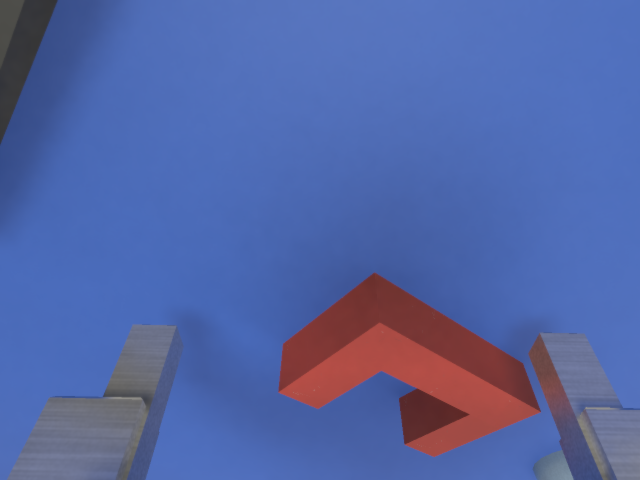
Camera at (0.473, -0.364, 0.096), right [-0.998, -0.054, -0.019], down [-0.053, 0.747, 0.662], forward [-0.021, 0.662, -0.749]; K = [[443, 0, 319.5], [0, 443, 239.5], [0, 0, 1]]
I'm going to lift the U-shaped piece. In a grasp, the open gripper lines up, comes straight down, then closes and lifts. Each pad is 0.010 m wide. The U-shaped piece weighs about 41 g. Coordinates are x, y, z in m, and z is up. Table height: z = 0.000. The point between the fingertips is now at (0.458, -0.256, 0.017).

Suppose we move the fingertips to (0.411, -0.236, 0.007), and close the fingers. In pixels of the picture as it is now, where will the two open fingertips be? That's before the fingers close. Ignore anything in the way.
(331, 351) and (634, 357)

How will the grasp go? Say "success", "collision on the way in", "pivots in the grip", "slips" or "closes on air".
collision on the way in
